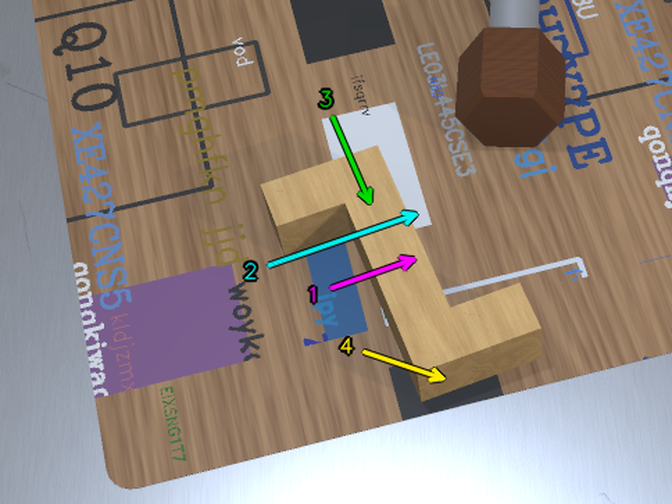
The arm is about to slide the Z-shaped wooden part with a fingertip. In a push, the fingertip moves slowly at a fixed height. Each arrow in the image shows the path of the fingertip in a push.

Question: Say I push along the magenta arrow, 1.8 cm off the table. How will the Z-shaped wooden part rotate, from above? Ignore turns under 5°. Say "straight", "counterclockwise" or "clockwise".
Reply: straight

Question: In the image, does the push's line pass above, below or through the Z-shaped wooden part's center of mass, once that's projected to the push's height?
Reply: Through it

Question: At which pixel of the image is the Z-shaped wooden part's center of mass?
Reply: (398, 270)
